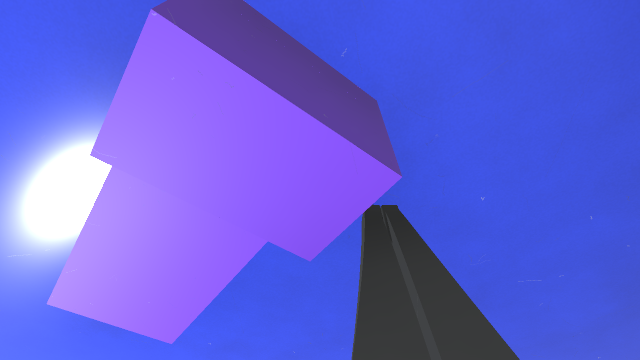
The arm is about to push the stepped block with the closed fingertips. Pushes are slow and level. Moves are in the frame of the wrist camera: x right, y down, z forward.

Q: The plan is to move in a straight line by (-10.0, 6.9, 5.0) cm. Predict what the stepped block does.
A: It slides along with almost no turn.
